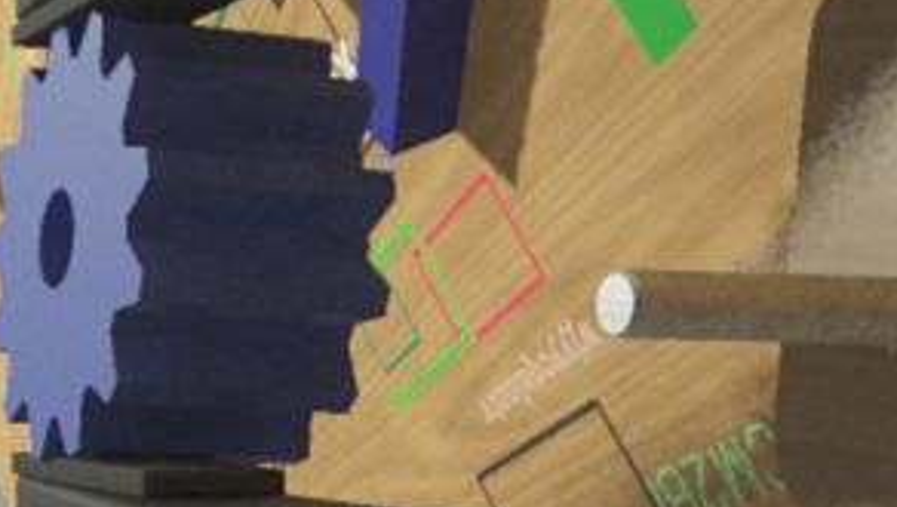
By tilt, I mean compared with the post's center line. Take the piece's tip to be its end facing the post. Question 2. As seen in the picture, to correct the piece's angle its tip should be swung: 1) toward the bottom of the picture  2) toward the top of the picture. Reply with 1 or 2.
2
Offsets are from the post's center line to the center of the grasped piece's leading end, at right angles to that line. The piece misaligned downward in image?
No
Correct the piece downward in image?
Yes
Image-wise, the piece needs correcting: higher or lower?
Lower
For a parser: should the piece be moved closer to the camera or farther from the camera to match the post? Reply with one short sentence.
It should be moved farther from the camera.
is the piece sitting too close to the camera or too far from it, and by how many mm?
too close to the camera, 2 mm
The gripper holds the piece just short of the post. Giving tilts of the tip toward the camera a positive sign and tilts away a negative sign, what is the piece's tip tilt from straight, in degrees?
-5°
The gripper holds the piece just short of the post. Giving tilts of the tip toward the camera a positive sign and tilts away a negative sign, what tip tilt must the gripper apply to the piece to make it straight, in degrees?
+5°
